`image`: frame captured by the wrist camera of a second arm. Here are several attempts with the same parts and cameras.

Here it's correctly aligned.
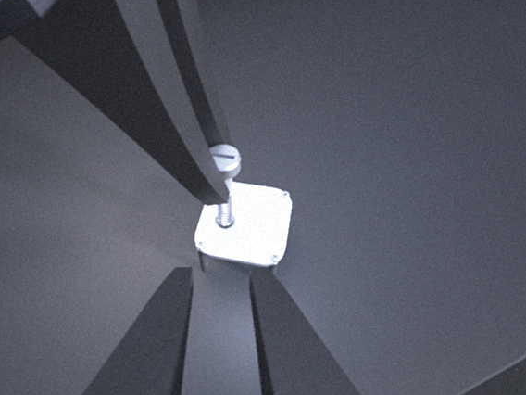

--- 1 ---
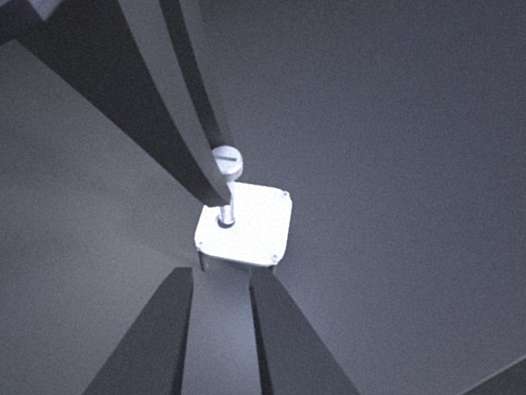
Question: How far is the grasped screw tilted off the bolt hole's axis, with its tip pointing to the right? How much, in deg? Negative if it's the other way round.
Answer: 1
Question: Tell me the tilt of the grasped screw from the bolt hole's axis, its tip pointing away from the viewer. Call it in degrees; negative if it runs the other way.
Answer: 3
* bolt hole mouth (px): (224, 220)

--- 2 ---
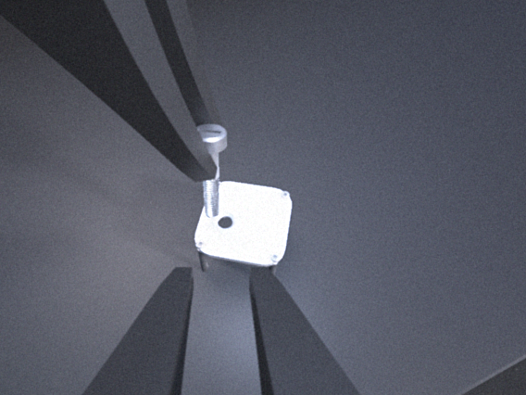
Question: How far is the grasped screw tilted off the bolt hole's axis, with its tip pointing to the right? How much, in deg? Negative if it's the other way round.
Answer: -2
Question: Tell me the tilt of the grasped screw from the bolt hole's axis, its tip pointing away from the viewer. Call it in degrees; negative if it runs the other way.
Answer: -13
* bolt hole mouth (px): (224, 220)

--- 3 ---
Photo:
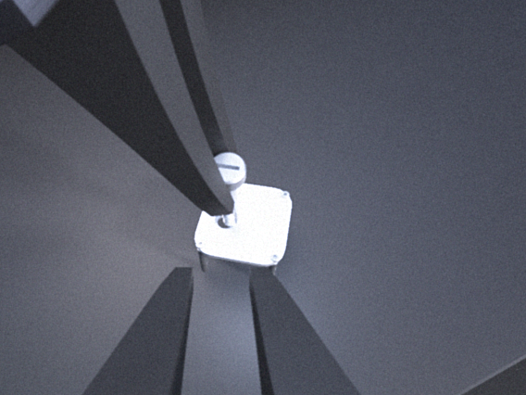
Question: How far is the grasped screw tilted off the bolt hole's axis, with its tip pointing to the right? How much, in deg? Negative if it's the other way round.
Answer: 2
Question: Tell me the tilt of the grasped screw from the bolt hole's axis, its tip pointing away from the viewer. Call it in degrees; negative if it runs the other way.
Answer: 8
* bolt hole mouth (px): (224, 220)

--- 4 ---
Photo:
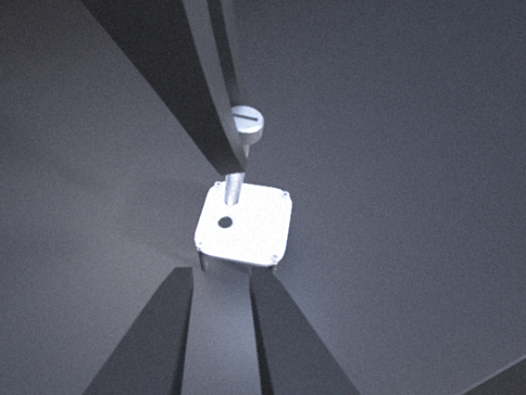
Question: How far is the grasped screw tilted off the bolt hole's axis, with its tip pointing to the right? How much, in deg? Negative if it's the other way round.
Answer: -6
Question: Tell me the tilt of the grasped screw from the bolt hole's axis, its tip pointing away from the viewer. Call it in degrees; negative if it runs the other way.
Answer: -3
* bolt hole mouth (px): (224, 220)

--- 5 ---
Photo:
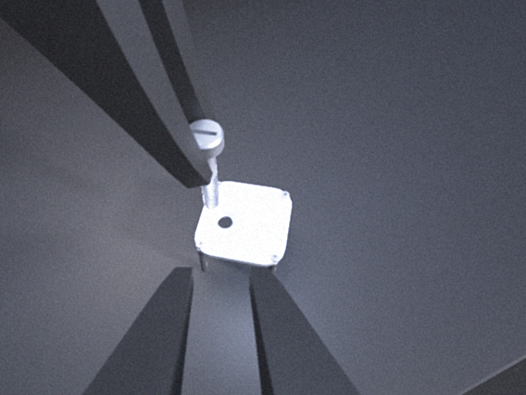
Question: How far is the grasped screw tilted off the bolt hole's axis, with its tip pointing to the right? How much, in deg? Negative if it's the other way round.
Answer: 1
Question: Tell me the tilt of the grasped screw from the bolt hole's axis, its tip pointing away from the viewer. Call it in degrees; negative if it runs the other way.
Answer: 3
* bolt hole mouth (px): (224, 220)

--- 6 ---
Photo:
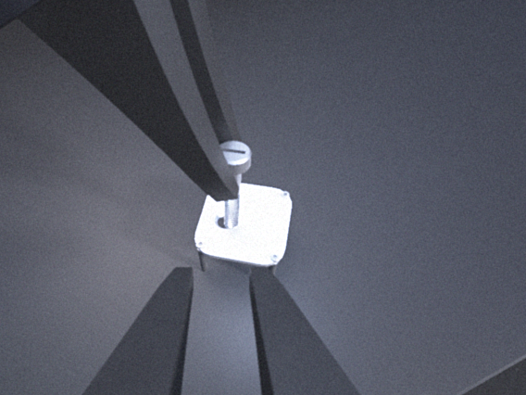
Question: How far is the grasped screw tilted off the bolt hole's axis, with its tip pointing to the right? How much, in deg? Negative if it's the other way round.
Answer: -1
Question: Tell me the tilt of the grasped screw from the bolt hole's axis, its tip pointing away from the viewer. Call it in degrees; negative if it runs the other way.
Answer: -6
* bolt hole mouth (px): (224, 220)

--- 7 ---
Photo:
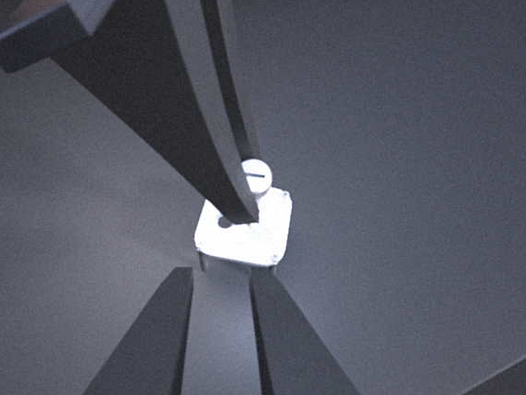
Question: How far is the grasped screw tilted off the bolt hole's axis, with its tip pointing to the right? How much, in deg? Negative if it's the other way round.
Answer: 3
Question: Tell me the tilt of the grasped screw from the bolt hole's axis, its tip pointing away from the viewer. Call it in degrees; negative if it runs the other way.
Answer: 12
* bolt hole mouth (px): (224, 220)
